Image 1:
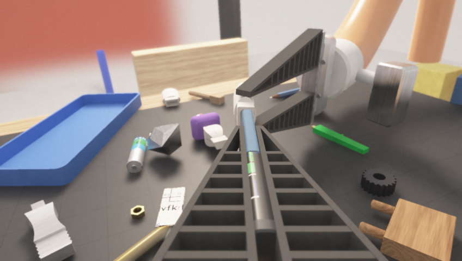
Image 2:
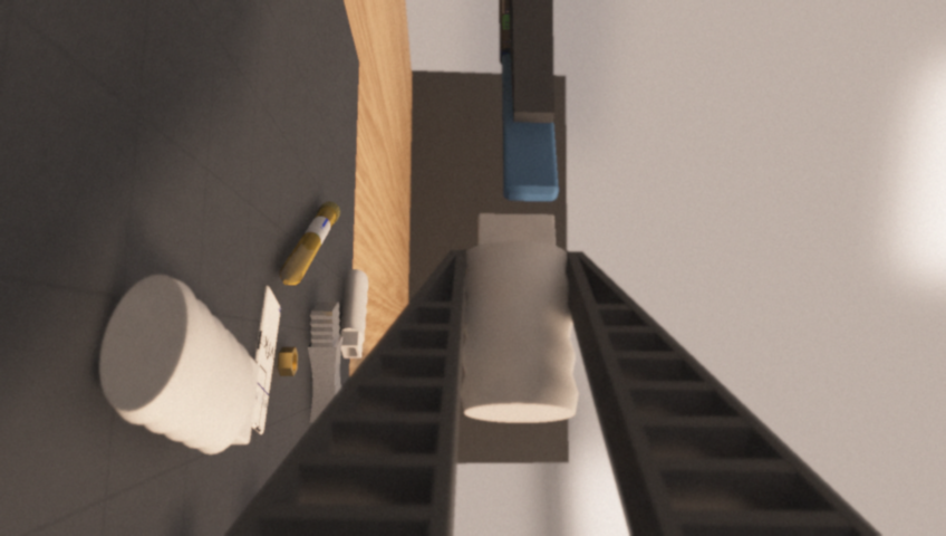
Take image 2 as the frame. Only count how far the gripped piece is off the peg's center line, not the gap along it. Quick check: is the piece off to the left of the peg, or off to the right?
It's off to the left.
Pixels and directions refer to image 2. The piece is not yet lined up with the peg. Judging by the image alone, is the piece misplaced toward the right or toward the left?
Toward the left
